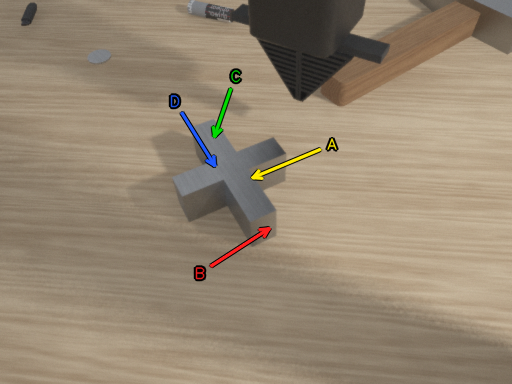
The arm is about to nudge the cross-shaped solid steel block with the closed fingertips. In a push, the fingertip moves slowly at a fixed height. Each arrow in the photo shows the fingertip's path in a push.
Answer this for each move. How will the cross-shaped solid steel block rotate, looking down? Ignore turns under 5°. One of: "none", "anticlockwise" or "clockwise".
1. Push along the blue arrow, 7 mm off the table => none
